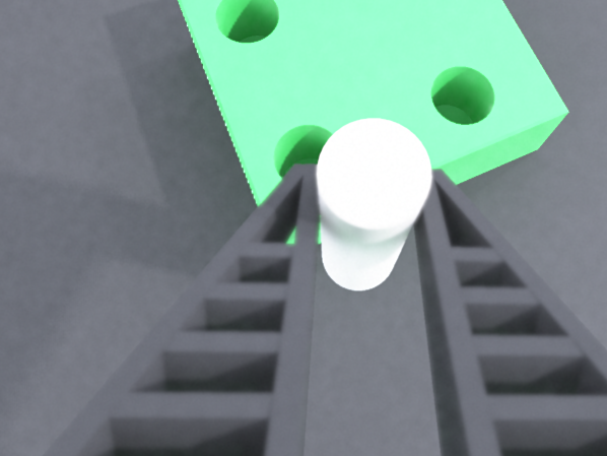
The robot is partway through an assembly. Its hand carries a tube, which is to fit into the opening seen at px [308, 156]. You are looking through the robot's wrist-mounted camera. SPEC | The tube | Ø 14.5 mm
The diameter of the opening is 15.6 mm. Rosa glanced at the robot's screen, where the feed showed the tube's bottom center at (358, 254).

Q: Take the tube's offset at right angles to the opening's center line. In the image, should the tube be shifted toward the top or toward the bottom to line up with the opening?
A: Toward the top
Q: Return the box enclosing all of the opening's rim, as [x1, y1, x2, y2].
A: [273, 124, 342, 189]
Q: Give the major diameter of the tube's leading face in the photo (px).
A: 65
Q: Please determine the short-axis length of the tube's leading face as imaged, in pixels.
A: 65
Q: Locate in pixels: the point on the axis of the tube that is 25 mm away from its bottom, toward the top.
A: (364, 223)
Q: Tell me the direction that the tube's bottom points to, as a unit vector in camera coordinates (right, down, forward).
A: [-0.08, 0.41, 0.91]
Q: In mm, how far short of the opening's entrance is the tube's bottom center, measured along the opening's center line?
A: 11.1 mm
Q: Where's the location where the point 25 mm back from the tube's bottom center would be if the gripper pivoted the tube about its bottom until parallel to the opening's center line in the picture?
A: (364, 223)
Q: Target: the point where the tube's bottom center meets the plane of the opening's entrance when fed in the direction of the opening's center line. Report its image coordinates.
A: (356, 264)
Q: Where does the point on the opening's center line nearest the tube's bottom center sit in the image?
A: (306, 138)
